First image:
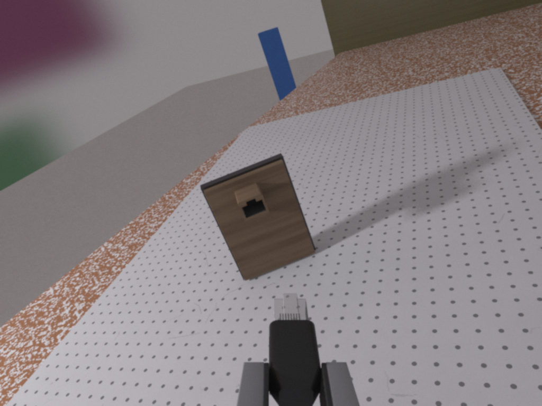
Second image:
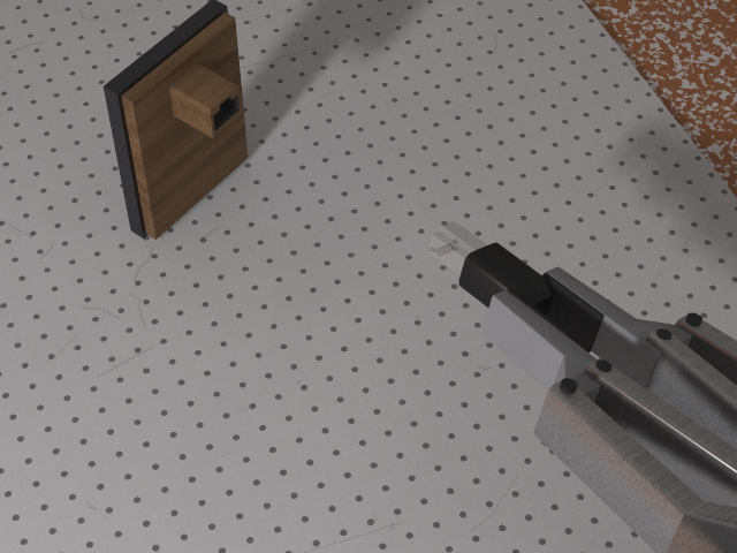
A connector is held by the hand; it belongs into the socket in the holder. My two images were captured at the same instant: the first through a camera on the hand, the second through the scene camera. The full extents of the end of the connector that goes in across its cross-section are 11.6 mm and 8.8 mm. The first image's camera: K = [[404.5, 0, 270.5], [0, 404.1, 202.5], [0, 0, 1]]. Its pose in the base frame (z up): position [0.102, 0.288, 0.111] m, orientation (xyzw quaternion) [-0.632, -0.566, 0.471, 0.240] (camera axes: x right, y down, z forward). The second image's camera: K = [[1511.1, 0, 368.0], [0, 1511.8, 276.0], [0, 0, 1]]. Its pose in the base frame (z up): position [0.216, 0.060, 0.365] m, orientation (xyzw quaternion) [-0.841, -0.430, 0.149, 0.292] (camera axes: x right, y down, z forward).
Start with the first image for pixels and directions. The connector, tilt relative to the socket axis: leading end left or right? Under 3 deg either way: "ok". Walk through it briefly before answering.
Leading end at (289, 305)
30 mm back along its center line: (294, 369)
If it were straight, that would be at (312, 368)
The difference has a component of 17.3 px left
At about 3.32 px/mm, that's 17.3 / 3.32 = 5.2 mm
Its tail end leans asin(5.2 / 30) = 10° that way, so its leading end points right
=> right
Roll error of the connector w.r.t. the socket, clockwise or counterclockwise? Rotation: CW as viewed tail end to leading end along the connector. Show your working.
Across its leading end, its midline runs from (274, 305) to (305, 305)
Matched to the socket, that would run from (274, 309) to (304, 301)
So it's rolled about 19° clockwise
=> clockwise
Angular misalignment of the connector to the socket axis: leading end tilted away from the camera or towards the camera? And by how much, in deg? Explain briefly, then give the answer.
Leading end at (289, 305)
30 mm back along its center line: (294, 369)
If it were straight, that would be at (312, 368)
The difference has a component of 4.1 px towards the camera
At about 2.38 px/mm, that's 4.1 / 2.38 = 1.7 mm
Its tail end leans asin(1.7 / 30) = 3° that way, so its leading end points away from the camera
=> away, 3 deg
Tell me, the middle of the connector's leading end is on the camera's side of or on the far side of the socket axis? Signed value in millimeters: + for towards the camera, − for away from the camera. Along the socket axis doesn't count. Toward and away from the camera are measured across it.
+0.2
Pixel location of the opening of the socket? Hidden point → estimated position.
(254, 208)
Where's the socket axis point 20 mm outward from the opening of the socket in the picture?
(259, 224)
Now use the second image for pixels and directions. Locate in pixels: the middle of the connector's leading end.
(442, 237)
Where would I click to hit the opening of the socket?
(226, 113)
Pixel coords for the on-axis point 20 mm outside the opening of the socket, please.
(273, 140)
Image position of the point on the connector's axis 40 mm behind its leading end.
(538, 309)
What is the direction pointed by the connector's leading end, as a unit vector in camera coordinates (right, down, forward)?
[-0.67, -0.54, 0.51]
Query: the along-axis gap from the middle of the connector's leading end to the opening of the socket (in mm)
86.8 mm
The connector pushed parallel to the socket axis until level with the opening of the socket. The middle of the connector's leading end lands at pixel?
(228, 111)
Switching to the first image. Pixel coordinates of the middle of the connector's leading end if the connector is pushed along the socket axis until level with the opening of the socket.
(255, 208)
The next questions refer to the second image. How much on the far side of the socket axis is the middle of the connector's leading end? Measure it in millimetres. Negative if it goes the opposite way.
+0.3
